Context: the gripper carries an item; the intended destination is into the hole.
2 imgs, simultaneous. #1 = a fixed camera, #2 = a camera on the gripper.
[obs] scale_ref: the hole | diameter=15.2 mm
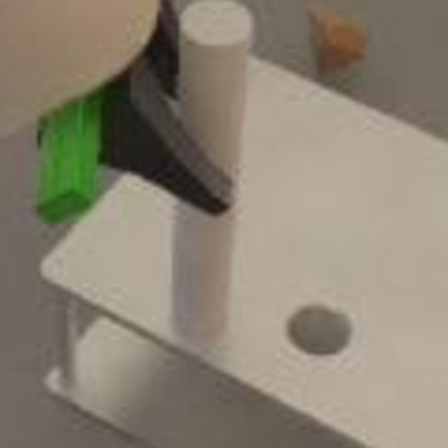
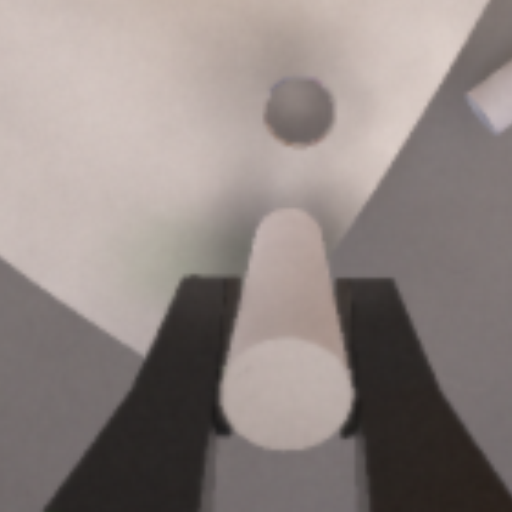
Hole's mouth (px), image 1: x=319, y=329
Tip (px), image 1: x=199, y=318
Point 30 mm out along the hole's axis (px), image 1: x=331, y=248
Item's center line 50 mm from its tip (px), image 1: x=207, y=177
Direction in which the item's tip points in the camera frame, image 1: [-0.03, 0.68, 0.74]
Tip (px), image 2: x=288, y=239
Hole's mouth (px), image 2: x=299, y=111
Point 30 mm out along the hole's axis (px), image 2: x=301, y=118
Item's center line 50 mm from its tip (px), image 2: x=287, y=296
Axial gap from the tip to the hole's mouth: 0.1 mm
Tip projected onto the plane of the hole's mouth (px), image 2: x=288, y=239
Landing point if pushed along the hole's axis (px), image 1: x=199, y=319

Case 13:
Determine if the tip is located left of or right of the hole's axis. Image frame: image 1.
Left

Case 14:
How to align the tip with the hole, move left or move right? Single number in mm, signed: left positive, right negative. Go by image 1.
-29.7

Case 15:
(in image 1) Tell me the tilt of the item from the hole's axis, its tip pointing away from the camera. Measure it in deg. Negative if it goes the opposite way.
0

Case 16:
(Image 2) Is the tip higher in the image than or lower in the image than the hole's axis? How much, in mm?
Lower, 29.6 mm

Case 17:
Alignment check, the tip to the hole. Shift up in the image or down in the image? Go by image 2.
Up
